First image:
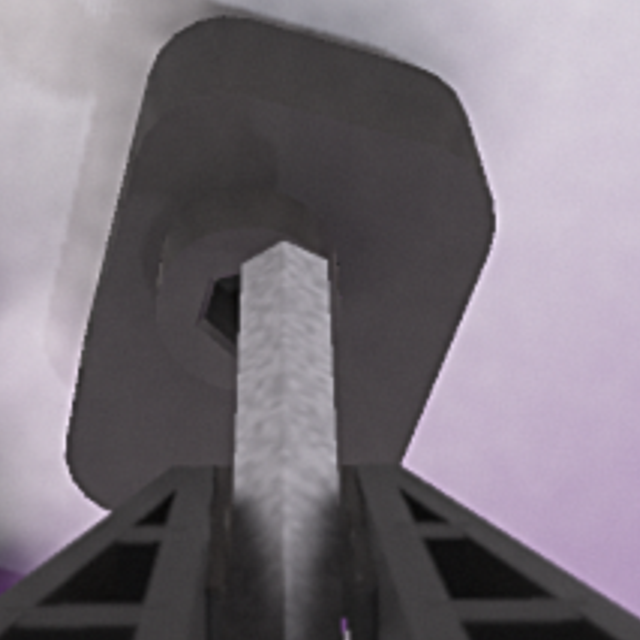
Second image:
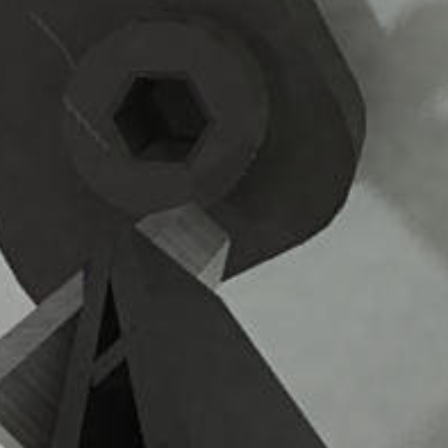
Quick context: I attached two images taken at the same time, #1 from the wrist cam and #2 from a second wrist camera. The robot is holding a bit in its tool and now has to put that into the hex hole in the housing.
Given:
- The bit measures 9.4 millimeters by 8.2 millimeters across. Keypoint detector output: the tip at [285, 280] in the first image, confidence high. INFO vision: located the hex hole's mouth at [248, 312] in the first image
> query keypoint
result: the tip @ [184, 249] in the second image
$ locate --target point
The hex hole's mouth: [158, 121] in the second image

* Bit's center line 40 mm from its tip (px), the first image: [287, 561]
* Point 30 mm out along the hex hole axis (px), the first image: [247, 475]
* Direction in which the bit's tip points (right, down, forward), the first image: [0.01, -0.65, 0.76]
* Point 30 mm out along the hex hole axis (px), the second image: [94, 185]
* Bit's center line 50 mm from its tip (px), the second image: [33, 405]
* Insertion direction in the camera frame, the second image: [0.23, -0.26, 0.94]
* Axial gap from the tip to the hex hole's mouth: 12.0 mm
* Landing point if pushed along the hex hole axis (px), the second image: [203, 219]
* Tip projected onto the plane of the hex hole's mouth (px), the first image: [283, 224]
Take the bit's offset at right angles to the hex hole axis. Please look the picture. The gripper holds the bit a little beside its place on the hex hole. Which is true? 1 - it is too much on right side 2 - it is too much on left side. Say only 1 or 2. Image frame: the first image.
1
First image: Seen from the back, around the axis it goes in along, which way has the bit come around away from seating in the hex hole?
Counterclockwise
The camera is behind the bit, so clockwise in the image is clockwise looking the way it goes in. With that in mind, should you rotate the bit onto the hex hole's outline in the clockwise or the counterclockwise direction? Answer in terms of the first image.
Rotate it in the clockwise direction.
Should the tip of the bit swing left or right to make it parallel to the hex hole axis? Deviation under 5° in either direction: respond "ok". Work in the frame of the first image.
ok
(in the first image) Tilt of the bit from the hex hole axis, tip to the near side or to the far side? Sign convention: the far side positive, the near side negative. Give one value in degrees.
-4
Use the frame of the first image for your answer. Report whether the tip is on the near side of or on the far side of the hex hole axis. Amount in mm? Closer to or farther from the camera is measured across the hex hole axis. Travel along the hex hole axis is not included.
Near side, 10.2 mm
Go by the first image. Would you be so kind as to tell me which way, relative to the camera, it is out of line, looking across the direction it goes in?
Toward the camera
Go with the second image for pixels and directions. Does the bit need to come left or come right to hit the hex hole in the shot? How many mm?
Left, 4.8 mm
